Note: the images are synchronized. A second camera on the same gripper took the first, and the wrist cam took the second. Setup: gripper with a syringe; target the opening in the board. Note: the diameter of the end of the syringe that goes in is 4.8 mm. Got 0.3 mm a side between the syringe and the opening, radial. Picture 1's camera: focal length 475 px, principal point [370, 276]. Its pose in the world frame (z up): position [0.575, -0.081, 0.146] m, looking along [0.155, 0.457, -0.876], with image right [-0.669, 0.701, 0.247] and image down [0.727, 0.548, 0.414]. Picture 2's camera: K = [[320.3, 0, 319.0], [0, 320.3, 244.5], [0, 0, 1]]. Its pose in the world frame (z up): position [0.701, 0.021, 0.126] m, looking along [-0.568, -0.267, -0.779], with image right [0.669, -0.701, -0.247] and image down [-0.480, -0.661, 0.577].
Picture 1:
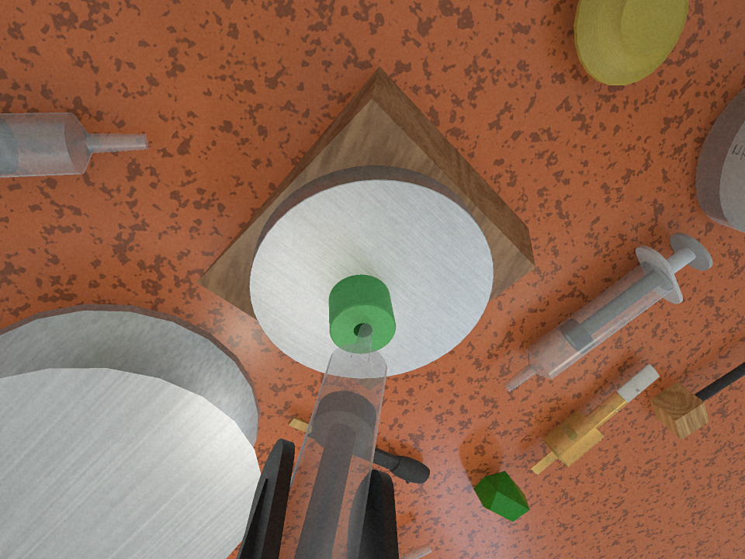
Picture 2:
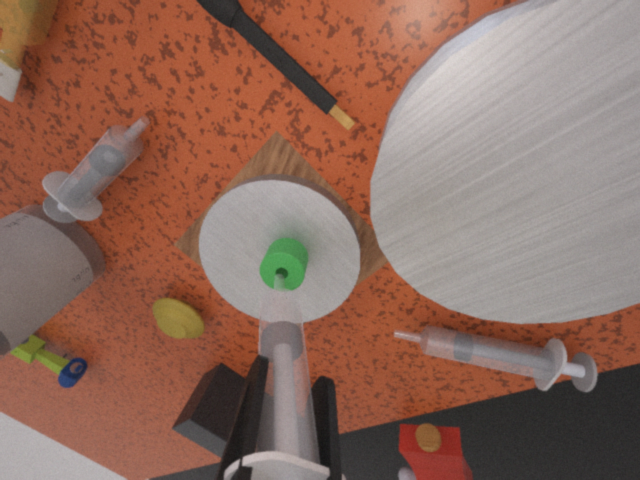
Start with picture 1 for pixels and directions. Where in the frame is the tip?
[366, 328]
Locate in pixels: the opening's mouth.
[363, 330]
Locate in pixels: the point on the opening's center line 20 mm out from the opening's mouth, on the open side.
[368, 383]
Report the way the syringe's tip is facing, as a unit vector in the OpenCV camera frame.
[0.13, -0.50, 0.86]
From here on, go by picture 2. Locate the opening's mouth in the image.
[281, 273]
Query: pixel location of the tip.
[279, 277]
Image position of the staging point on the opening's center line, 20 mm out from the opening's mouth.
[271, 302]
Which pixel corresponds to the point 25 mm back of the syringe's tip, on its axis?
[281, 320]
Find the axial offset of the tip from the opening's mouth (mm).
1.1 mm
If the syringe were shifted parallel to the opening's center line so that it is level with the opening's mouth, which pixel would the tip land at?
[279, 276]
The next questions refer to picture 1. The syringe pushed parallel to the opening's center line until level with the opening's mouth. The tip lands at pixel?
[366, 326]
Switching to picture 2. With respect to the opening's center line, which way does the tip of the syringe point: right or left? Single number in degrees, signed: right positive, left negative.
-14
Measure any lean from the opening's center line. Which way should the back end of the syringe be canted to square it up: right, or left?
It should be canted left.
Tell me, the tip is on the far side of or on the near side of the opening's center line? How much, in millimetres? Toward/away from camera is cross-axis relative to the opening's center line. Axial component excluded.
Far side, 1.8 mm
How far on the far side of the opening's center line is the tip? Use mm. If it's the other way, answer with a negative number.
1.8
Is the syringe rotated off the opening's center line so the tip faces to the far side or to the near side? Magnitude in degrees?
0 degrees
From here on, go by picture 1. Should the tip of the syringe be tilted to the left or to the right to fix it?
The tip should be tilted to the left.
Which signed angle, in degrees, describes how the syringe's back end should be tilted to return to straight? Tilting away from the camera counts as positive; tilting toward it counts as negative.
+6°
